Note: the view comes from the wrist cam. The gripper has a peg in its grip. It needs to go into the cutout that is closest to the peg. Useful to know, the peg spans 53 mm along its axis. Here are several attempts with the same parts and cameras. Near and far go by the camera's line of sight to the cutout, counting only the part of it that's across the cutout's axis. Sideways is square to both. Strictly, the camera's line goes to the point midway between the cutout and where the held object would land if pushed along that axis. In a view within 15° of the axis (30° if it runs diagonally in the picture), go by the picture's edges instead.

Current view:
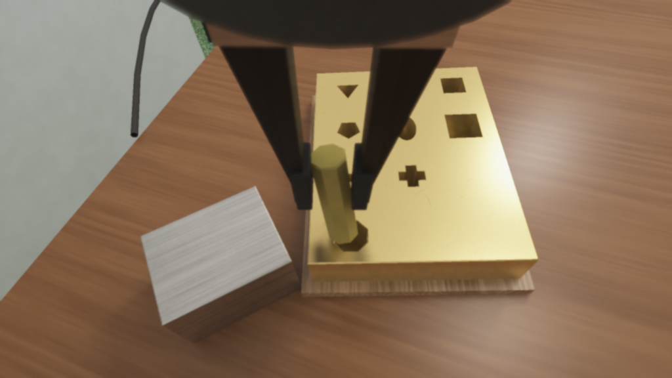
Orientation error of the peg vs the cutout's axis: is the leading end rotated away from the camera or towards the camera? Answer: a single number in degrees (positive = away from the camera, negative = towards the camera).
-7

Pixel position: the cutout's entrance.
[350, 235]

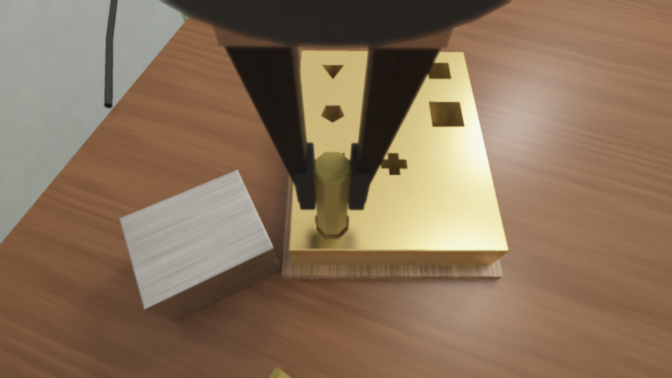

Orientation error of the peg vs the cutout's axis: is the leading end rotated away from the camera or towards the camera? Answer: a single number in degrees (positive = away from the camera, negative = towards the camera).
0

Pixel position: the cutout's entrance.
[331, 222]

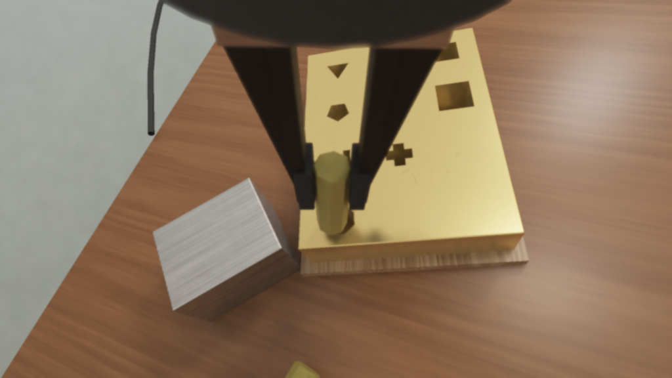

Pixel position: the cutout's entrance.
[338, 219]
